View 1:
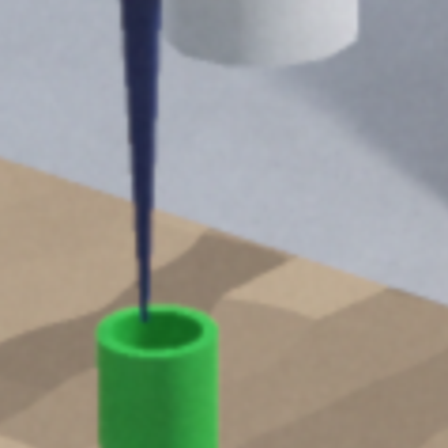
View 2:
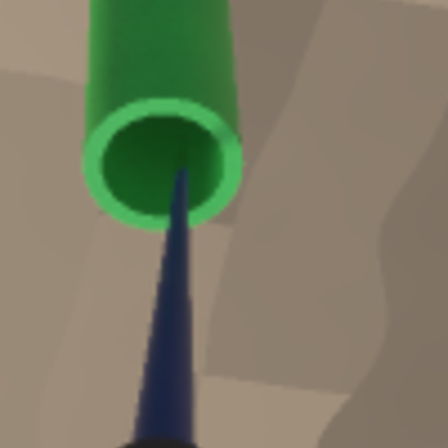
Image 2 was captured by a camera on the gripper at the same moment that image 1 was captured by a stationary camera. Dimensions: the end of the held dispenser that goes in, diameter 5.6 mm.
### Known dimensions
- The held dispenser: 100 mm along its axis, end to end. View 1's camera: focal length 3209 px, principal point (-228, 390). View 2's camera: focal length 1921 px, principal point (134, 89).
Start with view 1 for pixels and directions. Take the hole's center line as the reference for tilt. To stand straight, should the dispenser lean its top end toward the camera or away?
away
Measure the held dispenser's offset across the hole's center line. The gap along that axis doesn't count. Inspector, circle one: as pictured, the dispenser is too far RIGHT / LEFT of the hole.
Left
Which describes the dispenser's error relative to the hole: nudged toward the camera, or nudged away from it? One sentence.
It's nudged away from the camera.
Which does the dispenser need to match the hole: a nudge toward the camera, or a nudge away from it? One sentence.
It needs a nudge toward the camera.
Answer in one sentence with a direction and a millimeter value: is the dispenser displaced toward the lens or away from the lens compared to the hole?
It is displaced 1 mm away from the lens.
